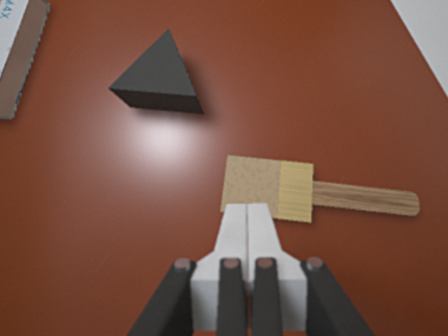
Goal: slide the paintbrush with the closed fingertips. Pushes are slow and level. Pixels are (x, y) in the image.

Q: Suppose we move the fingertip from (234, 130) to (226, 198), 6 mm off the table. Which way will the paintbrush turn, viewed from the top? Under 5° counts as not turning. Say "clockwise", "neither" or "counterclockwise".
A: counterclockwise
